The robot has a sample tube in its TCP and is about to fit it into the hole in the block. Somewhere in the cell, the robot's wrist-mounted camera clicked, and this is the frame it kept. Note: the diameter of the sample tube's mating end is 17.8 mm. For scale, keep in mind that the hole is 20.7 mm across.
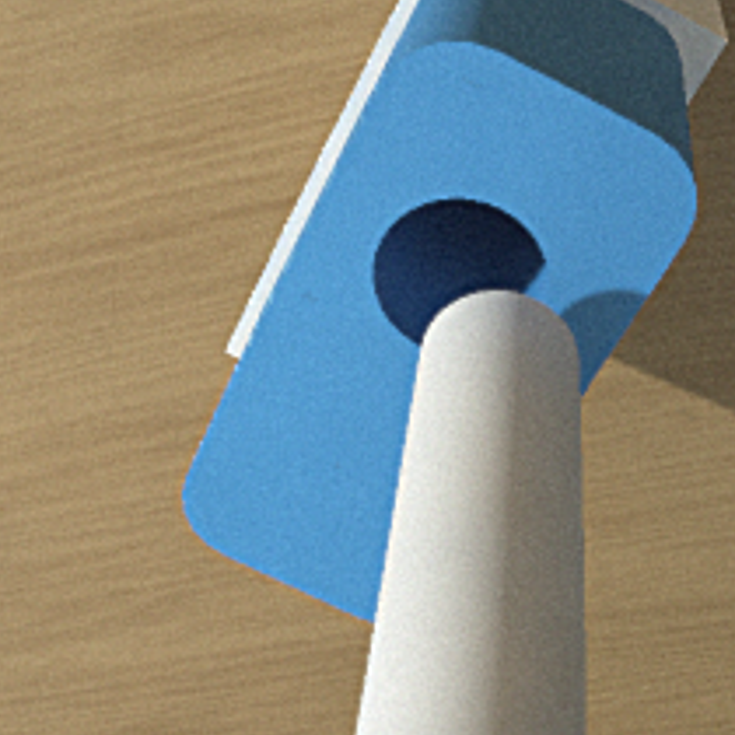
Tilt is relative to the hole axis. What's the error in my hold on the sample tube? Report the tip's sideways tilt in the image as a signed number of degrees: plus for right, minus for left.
-2°

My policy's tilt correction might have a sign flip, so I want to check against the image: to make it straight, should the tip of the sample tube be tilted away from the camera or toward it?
The tip should be tilted toward the camera.

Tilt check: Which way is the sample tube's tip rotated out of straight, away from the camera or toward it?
The tip is rotated 2° away from the camera.

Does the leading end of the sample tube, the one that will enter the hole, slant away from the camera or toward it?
away

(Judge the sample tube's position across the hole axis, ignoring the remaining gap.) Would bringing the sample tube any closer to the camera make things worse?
No

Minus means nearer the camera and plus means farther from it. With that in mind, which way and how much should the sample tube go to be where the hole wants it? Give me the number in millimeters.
-4 mm

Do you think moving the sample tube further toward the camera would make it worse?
No

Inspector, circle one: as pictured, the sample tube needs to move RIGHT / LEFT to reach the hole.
Left

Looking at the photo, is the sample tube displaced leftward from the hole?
No

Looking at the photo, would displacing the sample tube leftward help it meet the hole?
Yes
